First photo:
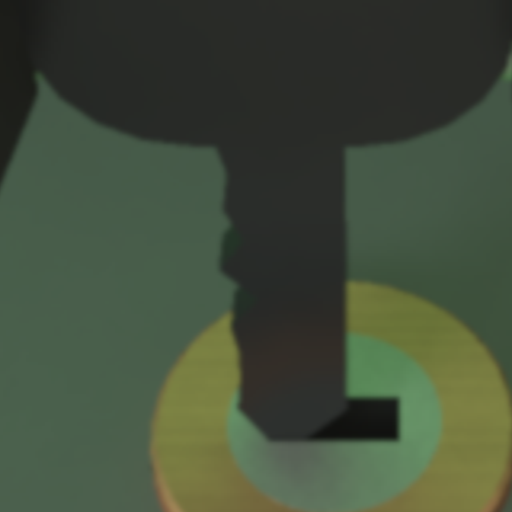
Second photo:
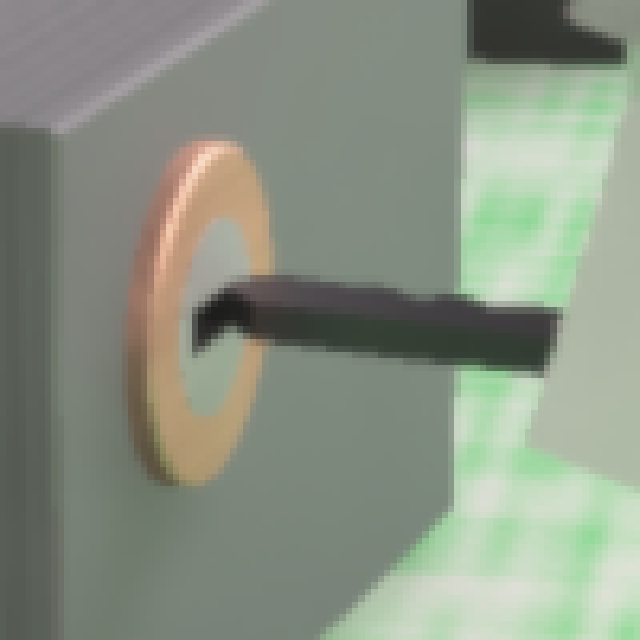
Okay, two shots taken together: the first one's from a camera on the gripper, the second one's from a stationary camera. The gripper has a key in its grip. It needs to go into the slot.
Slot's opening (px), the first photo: [334, 419]
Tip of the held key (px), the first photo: [286, 421]
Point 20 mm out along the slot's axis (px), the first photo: [328, 197]
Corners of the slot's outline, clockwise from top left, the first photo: [270, 397], [400, 397], [400, 441], [267, 441]
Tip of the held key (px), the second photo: [232, 301]
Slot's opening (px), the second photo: [214, 317]
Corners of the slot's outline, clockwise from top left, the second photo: [192, 310], [236, 276], [235, 324], [192, 358]
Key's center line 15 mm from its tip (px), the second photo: [437, 326]
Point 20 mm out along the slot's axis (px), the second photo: [491, 350]
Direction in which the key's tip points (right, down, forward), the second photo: [-0.94, -0.16, 0.32]
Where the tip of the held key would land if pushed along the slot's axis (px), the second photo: [230, 300]
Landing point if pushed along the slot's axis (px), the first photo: [286, 422]
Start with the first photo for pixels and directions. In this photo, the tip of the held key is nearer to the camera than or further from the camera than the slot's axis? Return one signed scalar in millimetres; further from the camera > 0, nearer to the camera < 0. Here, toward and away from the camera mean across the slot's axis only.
0
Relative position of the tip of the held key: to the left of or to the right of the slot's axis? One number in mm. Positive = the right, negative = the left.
-3
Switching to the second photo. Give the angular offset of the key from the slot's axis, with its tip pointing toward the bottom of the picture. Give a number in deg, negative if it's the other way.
-0.2
